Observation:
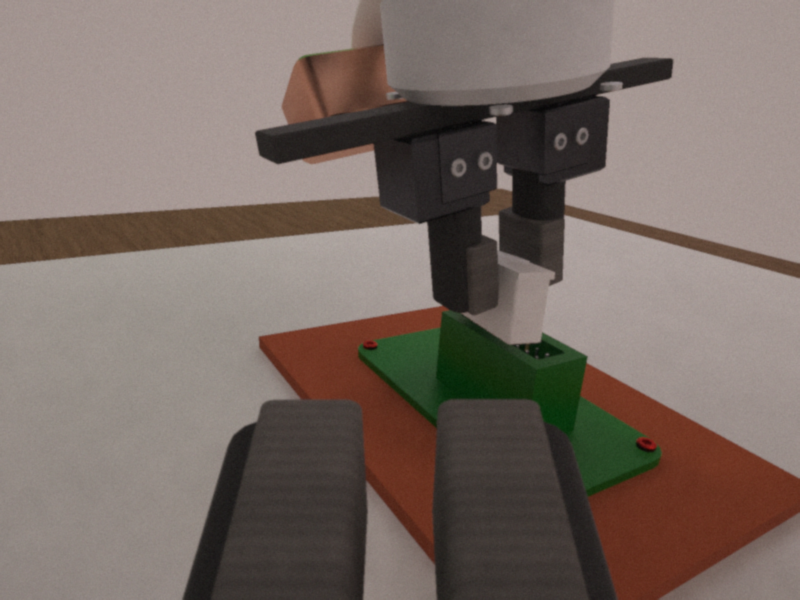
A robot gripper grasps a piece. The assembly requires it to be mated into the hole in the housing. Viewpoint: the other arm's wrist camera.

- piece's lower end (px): (492, 323)
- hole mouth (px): (509, 332)
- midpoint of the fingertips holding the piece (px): (499, 287)
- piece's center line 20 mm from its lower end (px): (500, 259)
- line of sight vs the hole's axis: 67°
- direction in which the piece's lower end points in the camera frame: [-0.08, 0.96, 0.27]
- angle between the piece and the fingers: 15°
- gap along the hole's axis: 4 mm
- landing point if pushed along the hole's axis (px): (490, 335)
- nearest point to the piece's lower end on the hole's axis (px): (511, 320)
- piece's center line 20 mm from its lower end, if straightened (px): (500, 260)
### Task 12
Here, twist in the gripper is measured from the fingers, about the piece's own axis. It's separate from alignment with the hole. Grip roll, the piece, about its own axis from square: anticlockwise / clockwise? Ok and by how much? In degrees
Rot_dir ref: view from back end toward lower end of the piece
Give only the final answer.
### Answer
clockwise, 9°
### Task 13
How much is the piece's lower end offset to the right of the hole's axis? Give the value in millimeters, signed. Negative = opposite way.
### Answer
-6
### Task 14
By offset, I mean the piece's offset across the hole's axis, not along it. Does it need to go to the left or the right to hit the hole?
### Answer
right
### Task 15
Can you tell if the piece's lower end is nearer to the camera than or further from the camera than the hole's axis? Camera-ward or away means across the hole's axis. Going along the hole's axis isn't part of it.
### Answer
nearer
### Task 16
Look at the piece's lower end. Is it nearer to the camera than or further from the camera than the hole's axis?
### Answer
nearer
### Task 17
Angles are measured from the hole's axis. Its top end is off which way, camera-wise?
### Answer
Away from the camera.
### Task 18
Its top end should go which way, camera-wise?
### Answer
Toward the camera.
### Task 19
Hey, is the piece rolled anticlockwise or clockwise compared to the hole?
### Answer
clockwise
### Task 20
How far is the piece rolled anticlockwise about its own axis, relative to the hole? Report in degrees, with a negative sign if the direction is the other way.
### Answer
-10
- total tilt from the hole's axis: 5°
